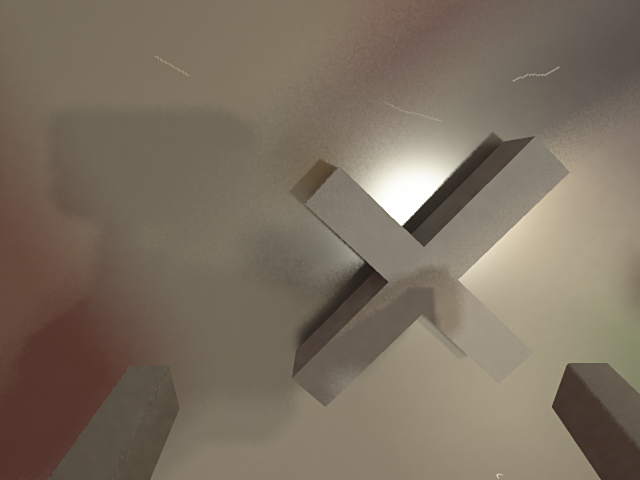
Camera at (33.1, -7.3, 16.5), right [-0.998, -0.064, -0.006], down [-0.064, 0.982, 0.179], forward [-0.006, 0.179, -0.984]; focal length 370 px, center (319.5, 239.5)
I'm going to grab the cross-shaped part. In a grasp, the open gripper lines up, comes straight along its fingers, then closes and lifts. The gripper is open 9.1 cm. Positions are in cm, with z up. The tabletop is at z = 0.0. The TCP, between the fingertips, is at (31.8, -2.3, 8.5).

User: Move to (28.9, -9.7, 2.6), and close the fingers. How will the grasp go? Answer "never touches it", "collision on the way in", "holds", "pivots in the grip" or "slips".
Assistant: never touches it
